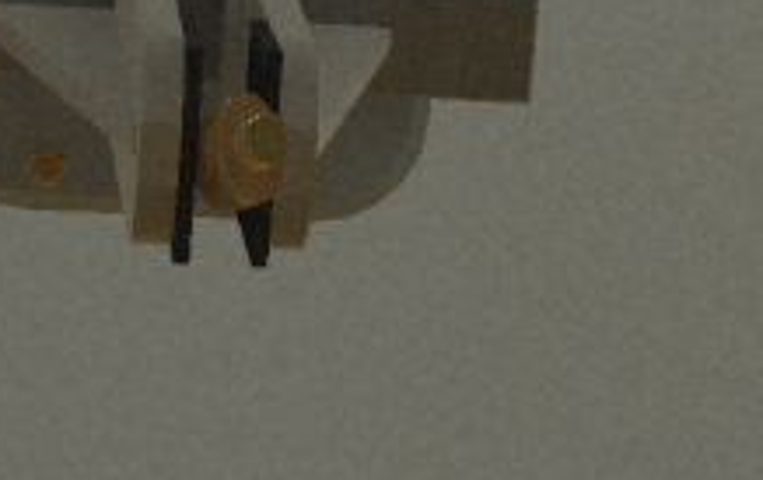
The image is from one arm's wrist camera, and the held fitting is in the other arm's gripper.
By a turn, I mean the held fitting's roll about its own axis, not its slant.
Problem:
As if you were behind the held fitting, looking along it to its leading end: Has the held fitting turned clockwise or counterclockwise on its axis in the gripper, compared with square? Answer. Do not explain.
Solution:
Clockwise
